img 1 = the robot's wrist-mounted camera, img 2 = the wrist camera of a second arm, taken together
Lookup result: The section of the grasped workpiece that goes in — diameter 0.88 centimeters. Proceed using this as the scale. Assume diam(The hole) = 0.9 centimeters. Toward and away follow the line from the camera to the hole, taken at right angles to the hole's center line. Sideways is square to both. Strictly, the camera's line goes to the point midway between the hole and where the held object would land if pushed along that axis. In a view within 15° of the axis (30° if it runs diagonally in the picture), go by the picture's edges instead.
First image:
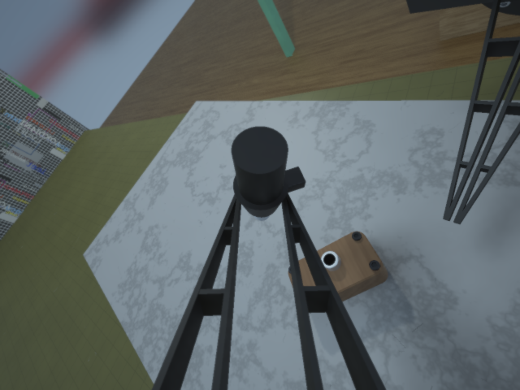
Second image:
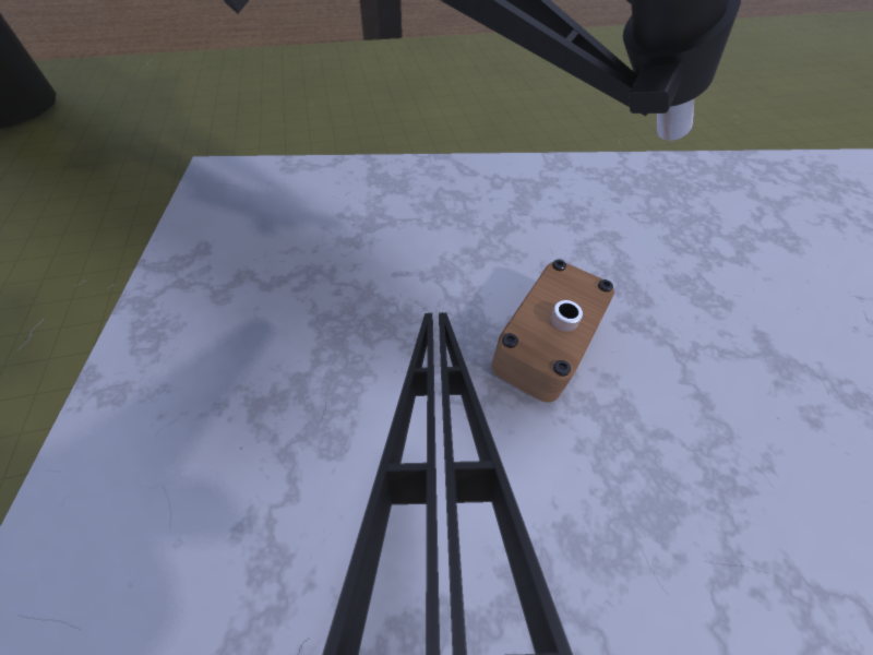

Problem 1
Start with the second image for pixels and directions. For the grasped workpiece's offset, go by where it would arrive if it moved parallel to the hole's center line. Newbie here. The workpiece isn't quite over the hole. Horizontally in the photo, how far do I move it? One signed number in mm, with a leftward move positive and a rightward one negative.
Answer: +3.6 mm
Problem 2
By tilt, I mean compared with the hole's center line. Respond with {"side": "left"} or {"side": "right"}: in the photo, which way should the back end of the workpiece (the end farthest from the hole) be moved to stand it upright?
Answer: {"side": "right"}
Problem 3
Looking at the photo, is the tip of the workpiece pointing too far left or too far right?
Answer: It's pointing too far right.
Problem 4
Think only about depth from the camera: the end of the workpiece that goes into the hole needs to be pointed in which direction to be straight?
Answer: Toward the camera
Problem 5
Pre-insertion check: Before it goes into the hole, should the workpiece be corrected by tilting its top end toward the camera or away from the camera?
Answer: Its top end should be tilted 26° away from the camera.
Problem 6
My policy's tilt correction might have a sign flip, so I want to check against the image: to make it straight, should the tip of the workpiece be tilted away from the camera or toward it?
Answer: The tip should be tilted toward the camera.
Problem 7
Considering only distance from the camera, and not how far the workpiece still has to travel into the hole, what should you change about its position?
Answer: Move it closer to the camera
